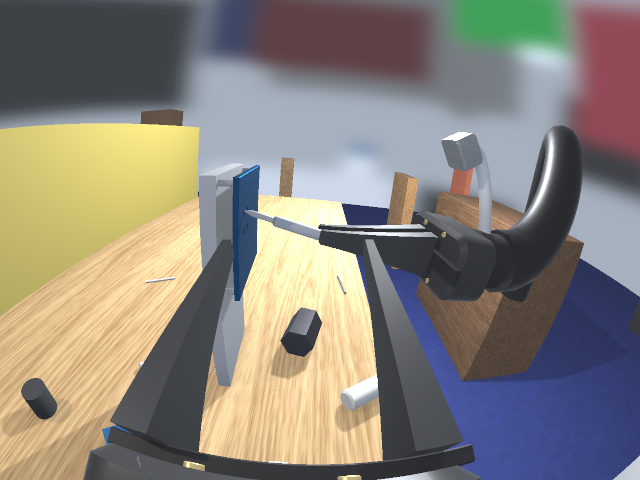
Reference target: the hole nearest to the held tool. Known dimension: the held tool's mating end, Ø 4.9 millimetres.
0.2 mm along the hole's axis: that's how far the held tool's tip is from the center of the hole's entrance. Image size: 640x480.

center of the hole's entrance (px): (244, 213)
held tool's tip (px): (244, 210)
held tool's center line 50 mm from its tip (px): (302, 229)
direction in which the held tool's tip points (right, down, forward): [-0.95, -0.30, -0.11]
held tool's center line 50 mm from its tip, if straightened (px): (305, 215)
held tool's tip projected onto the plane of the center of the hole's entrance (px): (243, 210)

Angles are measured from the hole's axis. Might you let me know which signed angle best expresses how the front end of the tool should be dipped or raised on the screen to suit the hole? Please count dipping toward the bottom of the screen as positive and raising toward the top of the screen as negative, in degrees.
+14°

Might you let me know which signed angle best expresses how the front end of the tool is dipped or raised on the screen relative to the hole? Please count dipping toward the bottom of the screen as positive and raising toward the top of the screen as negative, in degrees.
-14°

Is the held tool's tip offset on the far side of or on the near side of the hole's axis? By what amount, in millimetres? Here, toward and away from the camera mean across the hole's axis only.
Hard to tell from this view: probably between 12 mm to the near side and 7 mm to the far side. A closer look or another angle would help.

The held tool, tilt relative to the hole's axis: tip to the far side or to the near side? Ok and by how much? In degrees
near side, 1°
